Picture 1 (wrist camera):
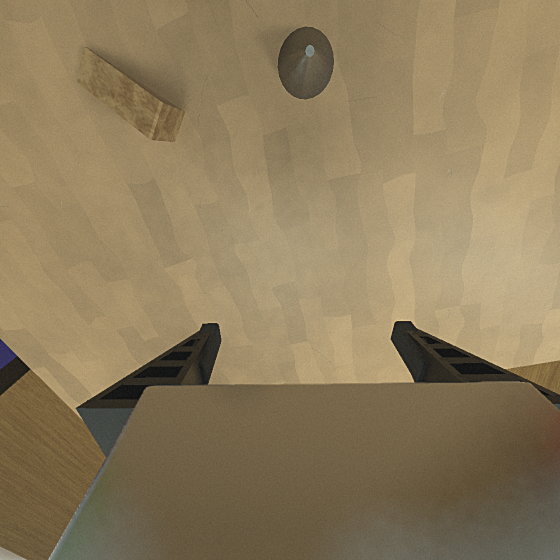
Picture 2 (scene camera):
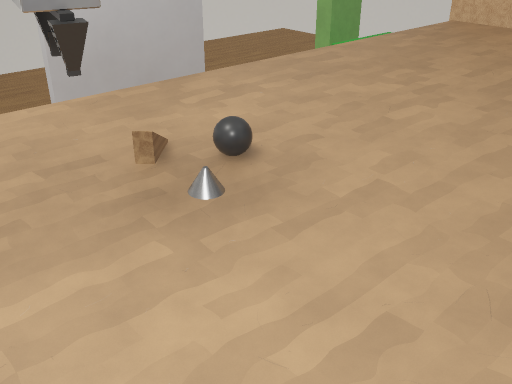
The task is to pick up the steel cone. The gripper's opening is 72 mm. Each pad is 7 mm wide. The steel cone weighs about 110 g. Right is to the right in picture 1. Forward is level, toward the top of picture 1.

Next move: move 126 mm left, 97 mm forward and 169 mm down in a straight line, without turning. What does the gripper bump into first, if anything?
The table
